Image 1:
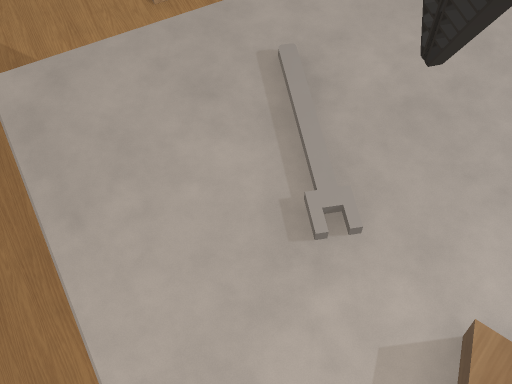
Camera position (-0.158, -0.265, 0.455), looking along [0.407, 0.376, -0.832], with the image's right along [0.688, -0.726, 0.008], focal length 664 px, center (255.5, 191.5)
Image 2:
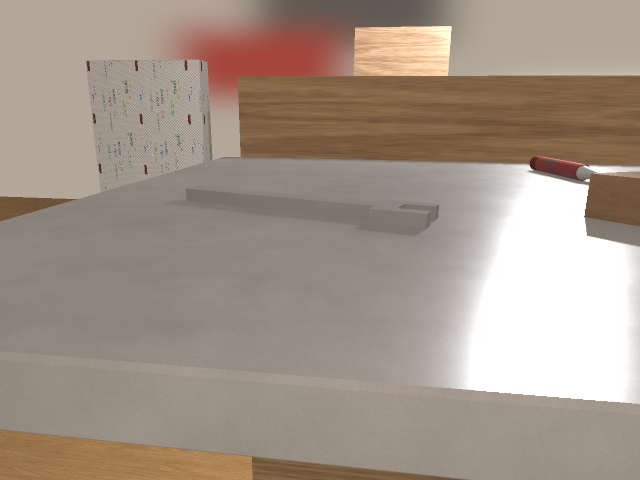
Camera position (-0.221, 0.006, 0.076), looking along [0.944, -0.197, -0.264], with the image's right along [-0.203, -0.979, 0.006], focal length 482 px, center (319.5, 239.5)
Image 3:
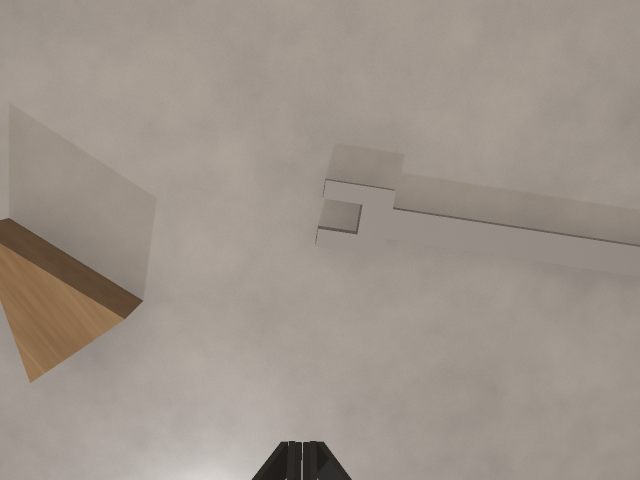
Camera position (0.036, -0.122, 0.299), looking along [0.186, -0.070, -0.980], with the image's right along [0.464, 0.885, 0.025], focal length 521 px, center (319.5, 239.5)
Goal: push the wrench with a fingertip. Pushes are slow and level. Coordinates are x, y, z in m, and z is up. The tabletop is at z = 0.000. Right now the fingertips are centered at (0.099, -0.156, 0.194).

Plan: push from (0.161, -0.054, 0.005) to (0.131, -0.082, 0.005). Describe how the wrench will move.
It slides along with almost no turn.
